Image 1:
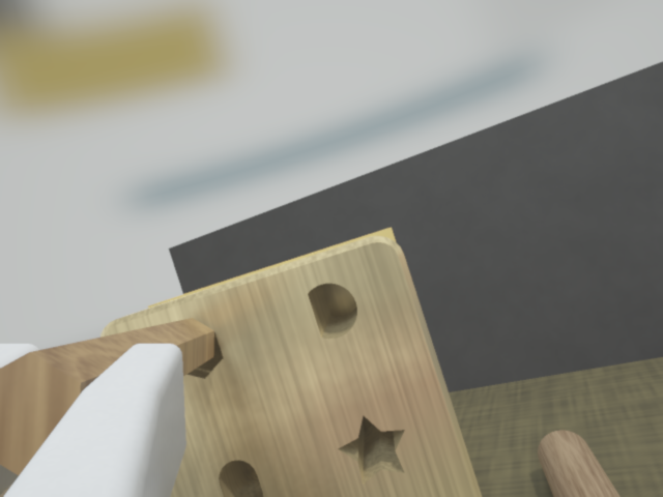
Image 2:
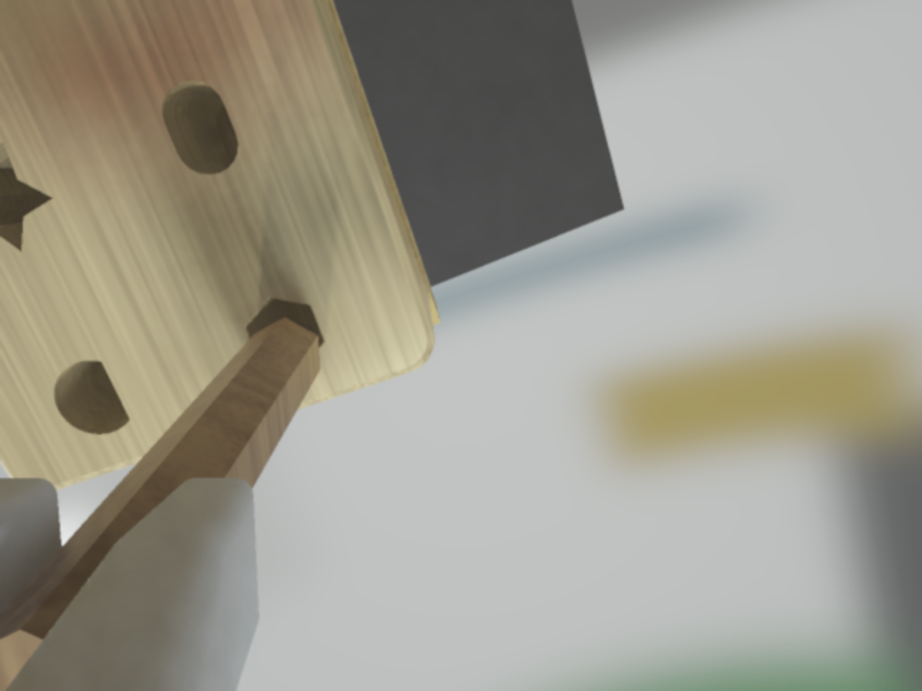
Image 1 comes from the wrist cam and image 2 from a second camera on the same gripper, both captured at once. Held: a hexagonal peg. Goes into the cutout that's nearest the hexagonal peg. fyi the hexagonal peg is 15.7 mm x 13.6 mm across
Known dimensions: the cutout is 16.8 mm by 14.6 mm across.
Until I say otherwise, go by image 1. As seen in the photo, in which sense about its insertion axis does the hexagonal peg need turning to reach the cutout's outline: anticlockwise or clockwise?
anticlockwise
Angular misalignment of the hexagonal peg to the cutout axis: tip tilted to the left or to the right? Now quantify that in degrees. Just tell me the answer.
6° left
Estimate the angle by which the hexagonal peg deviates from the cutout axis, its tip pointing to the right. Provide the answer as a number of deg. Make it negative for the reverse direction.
-6
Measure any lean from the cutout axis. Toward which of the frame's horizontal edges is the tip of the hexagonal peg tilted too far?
Toward the bottom edge
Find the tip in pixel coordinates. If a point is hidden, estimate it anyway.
[191, 343]
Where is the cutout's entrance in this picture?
[196, 352]
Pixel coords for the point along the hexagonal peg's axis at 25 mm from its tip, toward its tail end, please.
[166, 354]
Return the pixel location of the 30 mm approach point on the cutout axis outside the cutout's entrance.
[154, 381]
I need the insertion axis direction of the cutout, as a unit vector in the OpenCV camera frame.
[0.08, -0.03, 1.00]
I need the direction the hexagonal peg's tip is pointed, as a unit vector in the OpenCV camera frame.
[-0.04, 0.09, 1.00]
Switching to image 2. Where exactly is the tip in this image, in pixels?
[287, 352]
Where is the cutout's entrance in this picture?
[284, 334]
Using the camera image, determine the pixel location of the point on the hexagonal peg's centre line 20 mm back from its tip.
[258, 392]
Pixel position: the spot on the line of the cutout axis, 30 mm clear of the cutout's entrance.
[254, 375]
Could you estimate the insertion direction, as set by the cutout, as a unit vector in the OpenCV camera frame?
[-0.08, -0.25, 0.96]
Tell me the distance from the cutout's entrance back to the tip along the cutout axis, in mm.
3
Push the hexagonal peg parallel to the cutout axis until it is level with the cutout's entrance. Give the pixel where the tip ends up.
[289, 349]
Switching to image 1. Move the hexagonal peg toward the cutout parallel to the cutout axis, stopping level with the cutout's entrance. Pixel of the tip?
[194, 341]
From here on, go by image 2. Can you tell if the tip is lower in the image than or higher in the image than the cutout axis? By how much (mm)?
3 mm lower
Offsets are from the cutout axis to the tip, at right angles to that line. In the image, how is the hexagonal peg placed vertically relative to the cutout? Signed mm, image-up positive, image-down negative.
-3 mm
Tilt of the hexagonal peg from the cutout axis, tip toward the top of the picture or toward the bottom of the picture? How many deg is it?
7° up
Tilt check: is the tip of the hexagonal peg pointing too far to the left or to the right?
right
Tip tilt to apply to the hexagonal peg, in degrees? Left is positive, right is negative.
+6°
